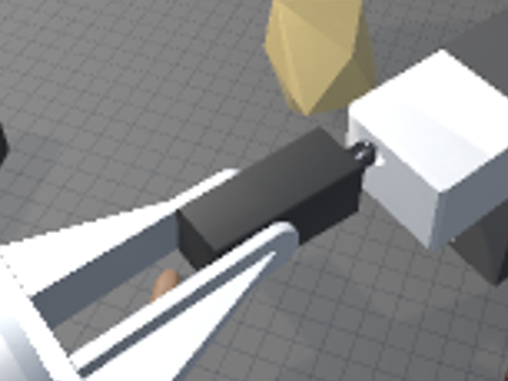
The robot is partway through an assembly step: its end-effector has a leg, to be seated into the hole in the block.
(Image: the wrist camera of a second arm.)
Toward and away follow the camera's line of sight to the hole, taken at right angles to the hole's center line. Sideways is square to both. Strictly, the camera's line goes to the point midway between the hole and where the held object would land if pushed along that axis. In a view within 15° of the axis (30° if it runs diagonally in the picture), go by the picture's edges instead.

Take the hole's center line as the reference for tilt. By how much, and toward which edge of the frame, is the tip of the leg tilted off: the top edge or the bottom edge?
2° toward the bottom edge
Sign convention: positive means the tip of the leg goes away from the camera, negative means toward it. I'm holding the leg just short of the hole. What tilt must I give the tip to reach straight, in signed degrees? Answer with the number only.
-3
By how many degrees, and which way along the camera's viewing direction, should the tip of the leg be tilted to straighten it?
3° toward the camera
